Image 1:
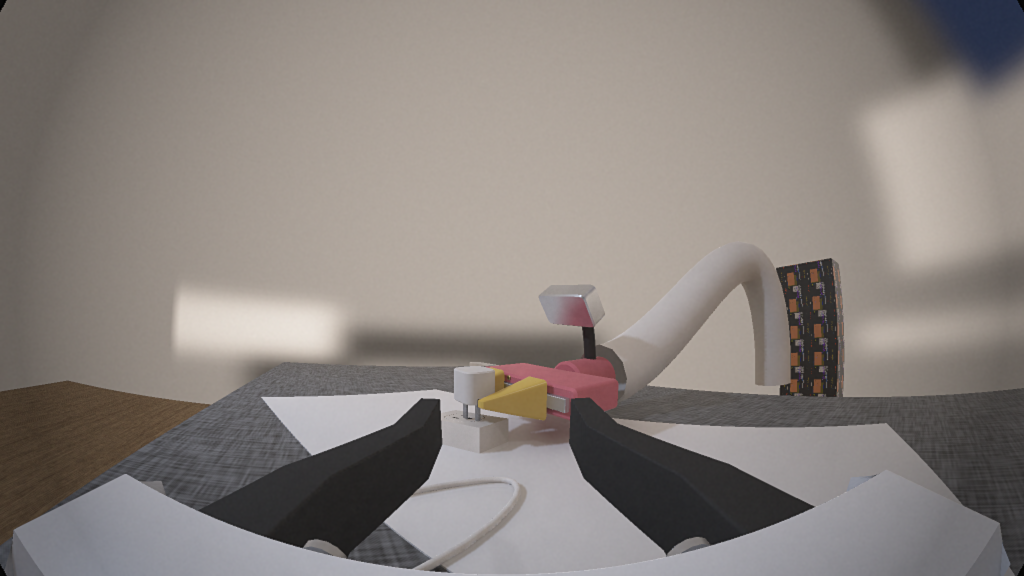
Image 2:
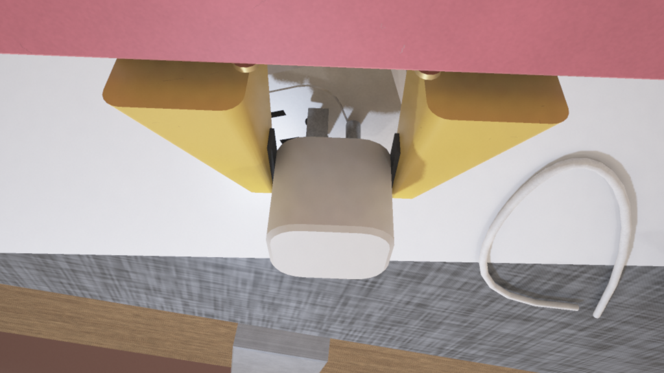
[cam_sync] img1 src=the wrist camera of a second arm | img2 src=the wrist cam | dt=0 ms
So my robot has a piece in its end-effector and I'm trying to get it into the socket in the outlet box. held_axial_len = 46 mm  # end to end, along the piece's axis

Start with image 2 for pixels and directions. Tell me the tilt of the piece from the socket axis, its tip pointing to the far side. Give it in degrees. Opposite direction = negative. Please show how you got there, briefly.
If it were straight, the piece would be seen about 46° from end-on
It's seen about 49° from end-on
Its rear end leans 49 - 46 = 3° to the far side, so its tip points to the near side
So: -3

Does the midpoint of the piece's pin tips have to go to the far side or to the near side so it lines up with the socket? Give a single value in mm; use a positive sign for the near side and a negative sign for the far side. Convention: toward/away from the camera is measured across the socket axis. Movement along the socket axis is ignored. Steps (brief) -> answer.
Image 2: tip at (334,123), socket at (297,125)
Image 1: tip at (474,418), socket at (464,417)
Let g be the gap along the axis, d the offset away from image 2's camera, and s the offset to the right in image 2
s ≈ 11.8 mm
In image 2 it looks -3.1 mm out along the axis: 0.73 g + 0.68 d - 0.04 s = -3.1
In image 1 it looks -1.3 mm out along the axis: 0.98 g - 0.09 d - 0.2 s = -1.3
Solving: g = 0.7 mm, d = -4.6 mm
So: -4.6

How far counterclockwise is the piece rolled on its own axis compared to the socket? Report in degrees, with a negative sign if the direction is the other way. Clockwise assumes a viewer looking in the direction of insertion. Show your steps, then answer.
Across its tip, its midline runs from (309,122) to (360,124)
Matched to the socket, that would run from (310,128) to (359,118)
So it's rolled about 21° clockwise
So: -21

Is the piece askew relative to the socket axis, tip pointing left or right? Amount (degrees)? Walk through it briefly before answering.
Tip at (334,123)
30 mm back along its center line: (331,204)
If it were straight, that would be at (324,200)
The difference has a component of 7.8 px right
At about 3.56 px/mm, that's 7.8 / 3.56 = 2.2 mm
Its rear end leans asin(2.2 / 30) = 4° that way, so its tip points left
So: Left, 4°
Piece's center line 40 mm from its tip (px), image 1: (474,376)
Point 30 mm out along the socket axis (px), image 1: (464,385)
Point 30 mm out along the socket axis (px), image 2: (281,201)
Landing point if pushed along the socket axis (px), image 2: (335,121)
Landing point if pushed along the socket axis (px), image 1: (474,419)

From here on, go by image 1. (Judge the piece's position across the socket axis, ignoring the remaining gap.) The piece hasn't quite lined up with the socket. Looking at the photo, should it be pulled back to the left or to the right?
It should be pulled back to the left.

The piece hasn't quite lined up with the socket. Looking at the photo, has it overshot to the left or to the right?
It has overshot to the right.
